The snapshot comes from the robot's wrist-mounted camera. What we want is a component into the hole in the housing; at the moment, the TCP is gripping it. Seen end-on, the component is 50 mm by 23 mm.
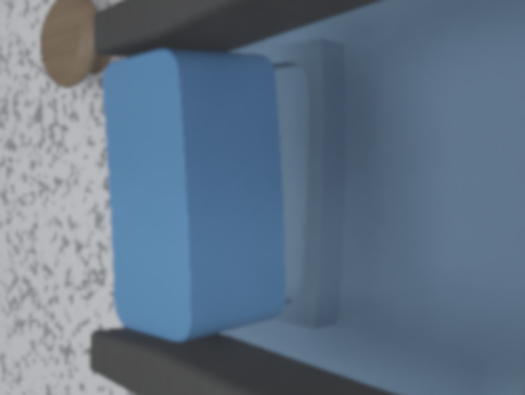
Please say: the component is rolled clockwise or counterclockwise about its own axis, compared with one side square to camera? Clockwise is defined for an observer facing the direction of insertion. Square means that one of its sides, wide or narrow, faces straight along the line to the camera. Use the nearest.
clockwise
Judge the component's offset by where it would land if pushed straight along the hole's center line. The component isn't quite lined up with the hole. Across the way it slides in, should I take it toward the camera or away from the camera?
away
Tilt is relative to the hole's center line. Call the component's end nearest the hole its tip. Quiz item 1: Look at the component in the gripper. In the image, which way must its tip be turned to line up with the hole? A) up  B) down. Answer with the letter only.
B
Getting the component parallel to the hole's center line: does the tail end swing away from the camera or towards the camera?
towards
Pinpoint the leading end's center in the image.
(241, 187)
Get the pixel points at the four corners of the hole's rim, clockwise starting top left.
(221, 70), (307, 58), (301, 308), (216, 291)
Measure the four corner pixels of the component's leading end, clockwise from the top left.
(195, 67), (274, 51), (286, 321), (207, 305)
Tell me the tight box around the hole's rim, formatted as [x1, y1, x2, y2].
[216, 58, 307, 308]
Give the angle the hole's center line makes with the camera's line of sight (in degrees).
42 degrees
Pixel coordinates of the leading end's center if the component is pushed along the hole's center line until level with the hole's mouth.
(309, 188)
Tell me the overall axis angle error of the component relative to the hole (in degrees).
5 degrees
